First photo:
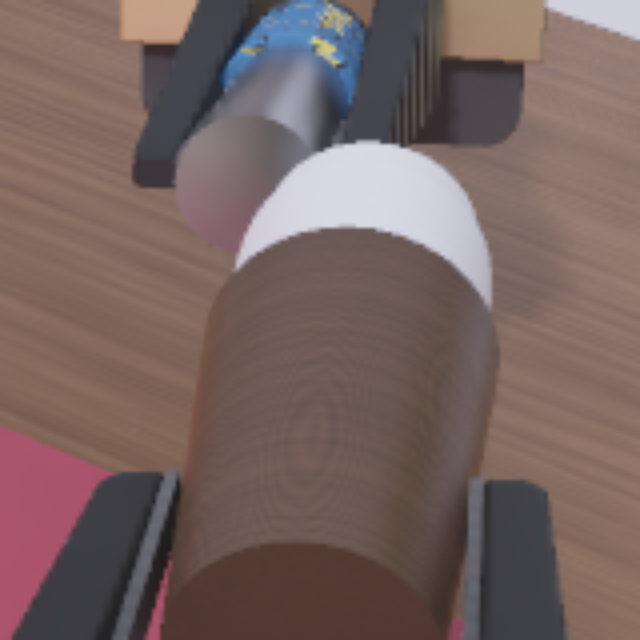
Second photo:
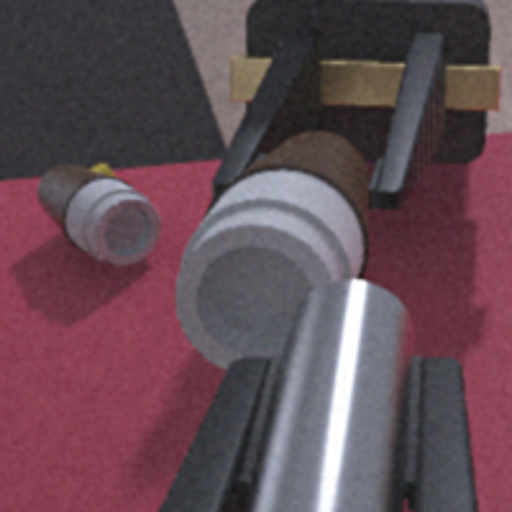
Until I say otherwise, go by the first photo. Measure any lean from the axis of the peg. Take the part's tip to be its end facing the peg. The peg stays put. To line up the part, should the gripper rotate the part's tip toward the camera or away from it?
Rotate the tip 11.4° away from the camera.
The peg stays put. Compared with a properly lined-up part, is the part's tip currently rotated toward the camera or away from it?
The tip is rotated 11.4° toward the camera.
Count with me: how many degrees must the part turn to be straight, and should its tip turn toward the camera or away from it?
11.4 degrees, away from the camera.
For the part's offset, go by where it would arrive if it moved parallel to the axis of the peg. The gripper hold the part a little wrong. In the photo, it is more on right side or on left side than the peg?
Right side
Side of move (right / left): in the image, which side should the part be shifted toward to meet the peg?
Left
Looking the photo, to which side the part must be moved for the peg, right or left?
Left
